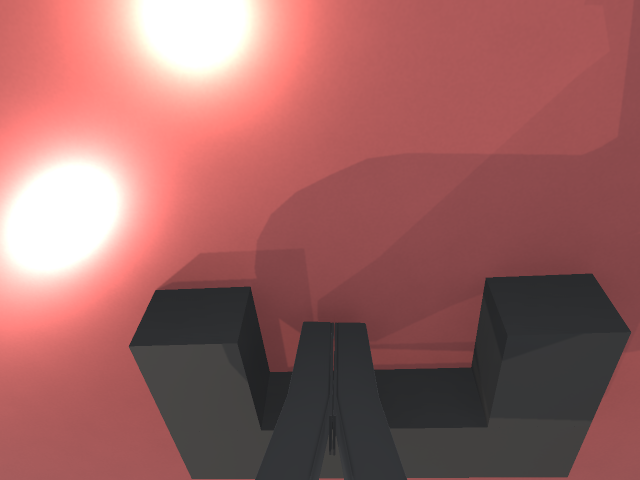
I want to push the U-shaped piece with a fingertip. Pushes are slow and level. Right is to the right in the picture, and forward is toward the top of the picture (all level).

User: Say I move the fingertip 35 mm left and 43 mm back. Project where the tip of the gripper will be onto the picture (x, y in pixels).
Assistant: [225, 427]

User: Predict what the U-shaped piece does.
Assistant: It slides, and turns counterclockwise by about 25° (seen from above).
